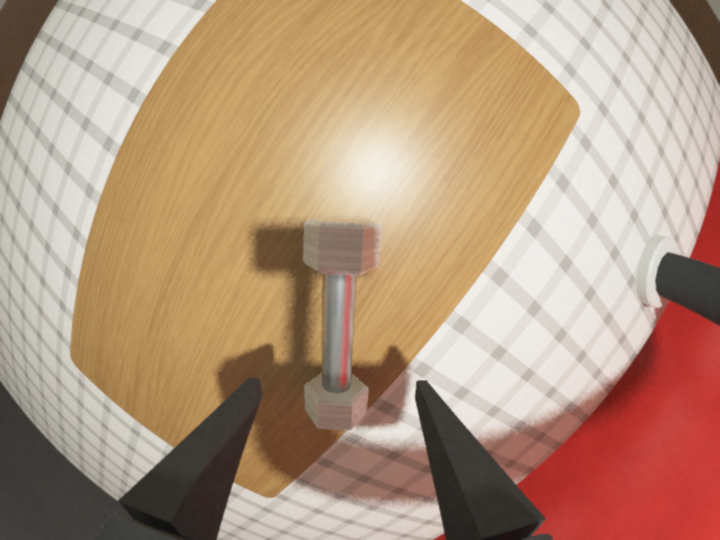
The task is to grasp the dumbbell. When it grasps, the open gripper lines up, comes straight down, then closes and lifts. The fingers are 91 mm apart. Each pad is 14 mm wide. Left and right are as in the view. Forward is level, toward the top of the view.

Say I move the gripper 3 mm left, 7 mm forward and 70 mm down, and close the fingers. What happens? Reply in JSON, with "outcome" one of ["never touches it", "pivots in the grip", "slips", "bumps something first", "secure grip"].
{"outcome": "secure grip"}

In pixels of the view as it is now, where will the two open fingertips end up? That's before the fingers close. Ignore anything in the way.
(280, 327) and (396, 327)

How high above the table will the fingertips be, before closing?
18 mm

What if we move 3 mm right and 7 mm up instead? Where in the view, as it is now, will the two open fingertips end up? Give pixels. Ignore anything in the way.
(263, 393) and (423, 395)

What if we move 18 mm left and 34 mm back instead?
(244, 424) and (382, 431)

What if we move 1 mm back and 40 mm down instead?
(276, 355) and (404, 356)

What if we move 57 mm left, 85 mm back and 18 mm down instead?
(219, 447) and (327, 458)

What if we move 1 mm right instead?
(262, 386) and (417, 388)

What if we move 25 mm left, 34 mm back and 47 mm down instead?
(253, 385) and (368, 389)

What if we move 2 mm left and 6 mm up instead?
(255, 391) and (413, 394)
